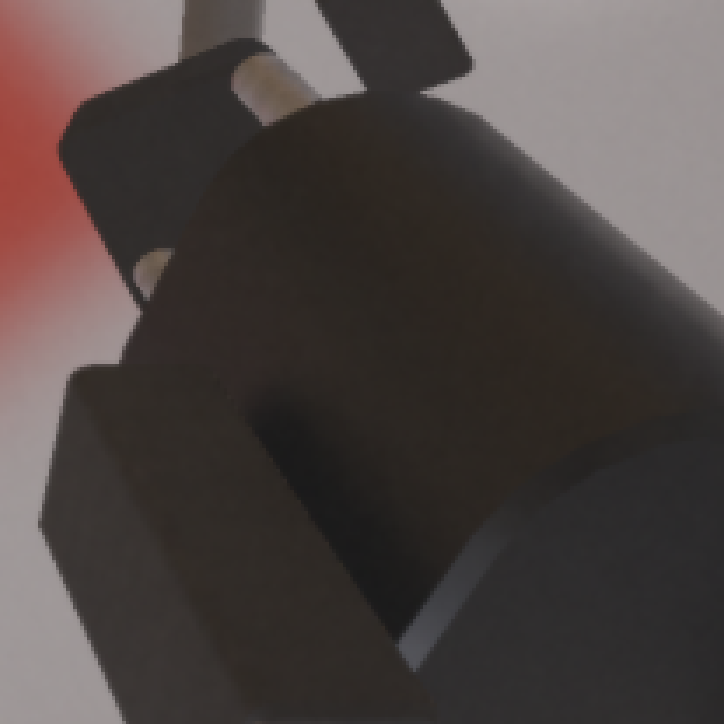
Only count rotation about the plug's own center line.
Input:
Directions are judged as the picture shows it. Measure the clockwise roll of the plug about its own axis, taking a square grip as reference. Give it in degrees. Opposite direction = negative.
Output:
+14
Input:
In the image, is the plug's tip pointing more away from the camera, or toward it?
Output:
Away
